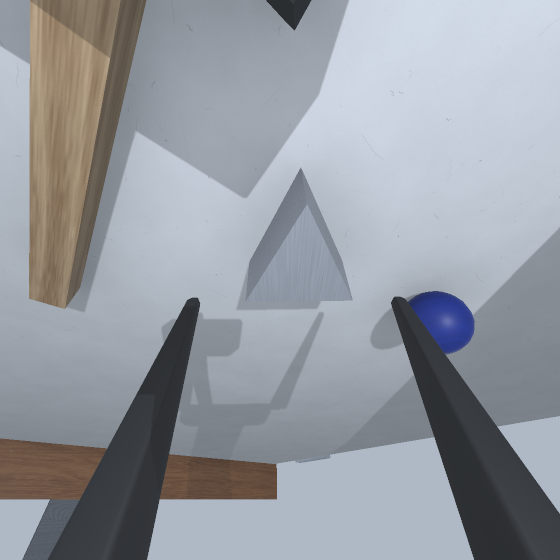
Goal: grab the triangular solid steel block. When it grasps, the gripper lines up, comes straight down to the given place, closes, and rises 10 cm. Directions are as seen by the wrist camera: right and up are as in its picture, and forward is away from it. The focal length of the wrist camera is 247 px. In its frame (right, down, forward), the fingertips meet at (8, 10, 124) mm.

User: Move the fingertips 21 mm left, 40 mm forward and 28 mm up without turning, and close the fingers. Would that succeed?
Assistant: No.

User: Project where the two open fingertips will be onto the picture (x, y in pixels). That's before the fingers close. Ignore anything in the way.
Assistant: (186, 252) and (333, 252)

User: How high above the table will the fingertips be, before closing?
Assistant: 12 mm

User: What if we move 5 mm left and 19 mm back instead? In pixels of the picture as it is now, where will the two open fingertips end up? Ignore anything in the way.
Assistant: (171, 304) and (400, 303)

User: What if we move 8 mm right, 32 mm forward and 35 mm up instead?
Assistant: (229, 240) and (382, 240)

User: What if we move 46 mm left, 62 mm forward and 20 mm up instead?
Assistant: (165, 267) and (294, 266)
